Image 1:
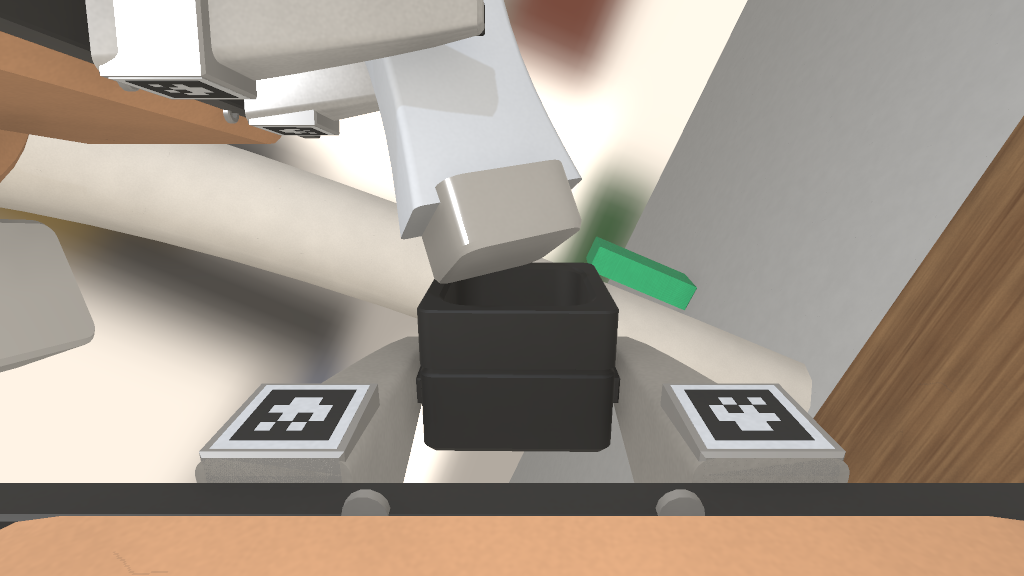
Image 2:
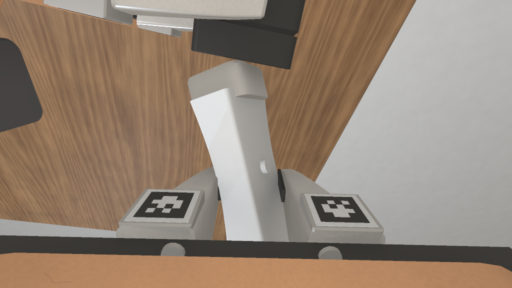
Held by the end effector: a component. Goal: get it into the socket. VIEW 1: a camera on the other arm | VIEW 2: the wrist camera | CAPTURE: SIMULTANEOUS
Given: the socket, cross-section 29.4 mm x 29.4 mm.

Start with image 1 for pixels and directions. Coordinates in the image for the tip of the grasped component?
x=506, y=257

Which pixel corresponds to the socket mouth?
x=517, y=282

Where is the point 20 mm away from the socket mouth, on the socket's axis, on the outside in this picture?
x=518, y=188

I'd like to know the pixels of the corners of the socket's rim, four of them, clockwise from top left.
x=457, y=265, x=578, y=266, x=596, y=304, x=439, y=303

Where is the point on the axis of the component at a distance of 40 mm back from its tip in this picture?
x=449, y=78

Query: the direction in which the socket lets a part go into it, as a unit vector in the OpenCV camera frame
[0.00, 0.96, 0.29]

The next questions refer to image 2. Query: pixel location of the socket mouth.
x=242, y=59

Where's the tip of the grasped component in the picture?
x=225, y=73

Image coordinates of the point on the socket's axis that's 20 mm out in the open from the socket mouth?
x=235, y=105

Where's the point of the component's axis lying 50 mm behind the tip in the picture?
x=252, y=187

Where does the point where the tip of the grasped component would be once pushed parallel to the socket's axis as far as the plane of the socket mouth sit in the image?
x=227, y=56

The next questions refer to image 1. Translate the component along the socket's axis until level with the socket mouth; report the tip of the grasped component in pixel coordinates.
x=506, y=291

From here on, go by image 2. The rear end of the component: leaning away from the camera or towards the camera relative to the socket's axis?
towards

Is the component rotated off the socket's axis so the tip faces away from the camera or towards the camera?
away

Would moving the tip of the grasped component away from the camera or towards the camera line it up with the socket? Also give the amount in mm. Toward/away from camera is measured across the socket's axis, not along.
away, 1.8 mm

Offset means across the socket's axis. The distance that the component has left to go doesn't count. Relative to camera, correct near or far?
Far

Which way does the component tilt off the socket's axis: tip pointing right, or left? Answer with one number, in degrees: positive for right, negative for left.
-22

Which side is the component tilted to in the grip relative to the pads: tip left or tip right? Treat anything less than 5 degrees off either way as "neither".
left

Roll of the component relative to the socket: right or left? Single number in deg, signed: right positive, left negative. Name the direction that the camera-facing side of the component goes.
-26

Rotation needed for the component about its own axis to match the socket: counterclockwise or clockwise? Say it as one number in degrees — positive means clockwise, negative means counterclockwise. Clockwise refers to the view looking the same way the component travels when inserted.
26

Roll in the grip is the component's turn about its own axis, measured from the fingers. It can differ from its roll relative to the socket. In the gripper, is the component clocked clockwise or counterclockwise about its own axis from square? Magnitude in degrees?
counterclockwise, 27 degrees
